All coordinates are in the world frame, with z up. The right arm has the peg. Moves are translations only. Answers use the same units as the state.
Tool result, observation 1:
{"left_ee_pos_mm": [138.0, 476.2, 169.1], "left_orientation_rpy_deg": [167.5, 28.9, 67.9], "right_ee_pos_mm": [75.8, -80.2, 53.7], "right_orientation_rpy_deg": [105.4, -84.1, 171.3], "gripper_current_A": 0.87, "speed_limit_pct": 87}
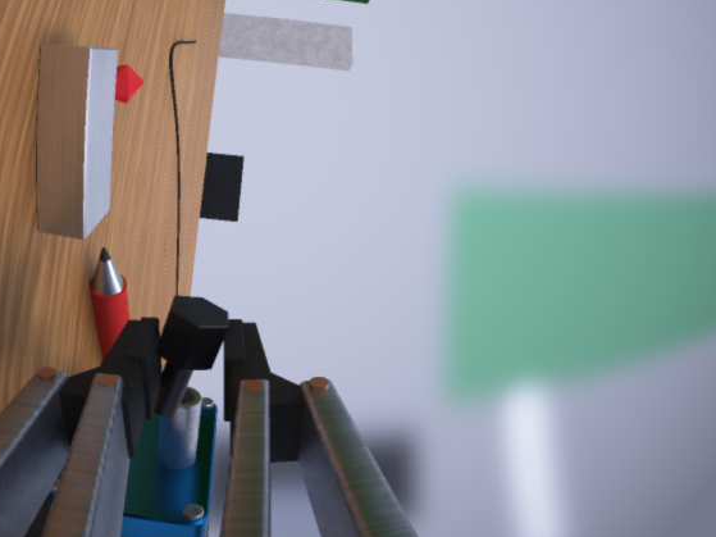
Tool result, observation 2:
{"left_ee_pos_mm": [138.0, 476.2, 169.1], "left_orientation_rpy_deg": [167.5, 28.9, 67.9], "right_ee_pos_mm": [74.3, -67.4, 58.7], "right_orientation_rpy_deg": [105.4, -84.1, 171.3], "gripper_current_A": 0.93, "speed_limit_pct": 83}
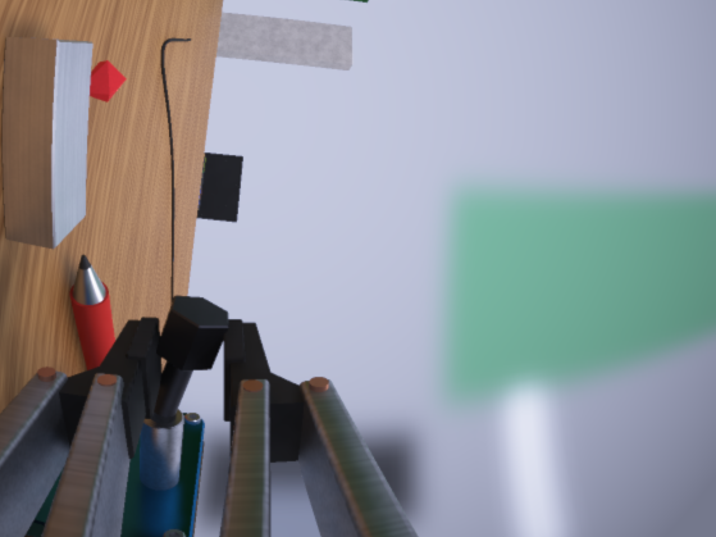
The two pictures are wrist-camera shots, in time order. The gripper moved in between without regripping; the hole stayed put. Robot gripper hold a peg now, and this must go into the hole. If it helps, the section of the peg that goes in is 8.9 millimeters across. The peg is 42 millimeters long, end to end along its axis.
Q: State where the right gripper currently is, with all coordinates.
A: [74.3, -67.4, 58.7]
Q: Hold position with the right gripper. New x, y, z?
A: [74.3, -67.4, 58.7]
